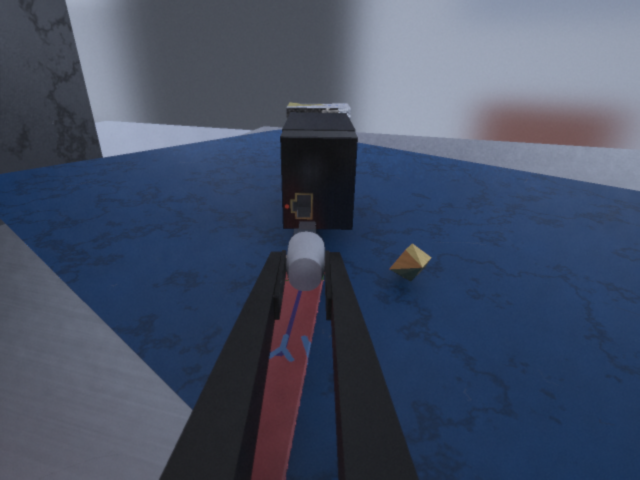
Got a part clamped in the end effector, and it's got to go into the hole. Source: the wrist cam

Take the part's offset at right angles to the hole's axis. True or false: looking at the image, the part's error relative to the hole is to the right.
True
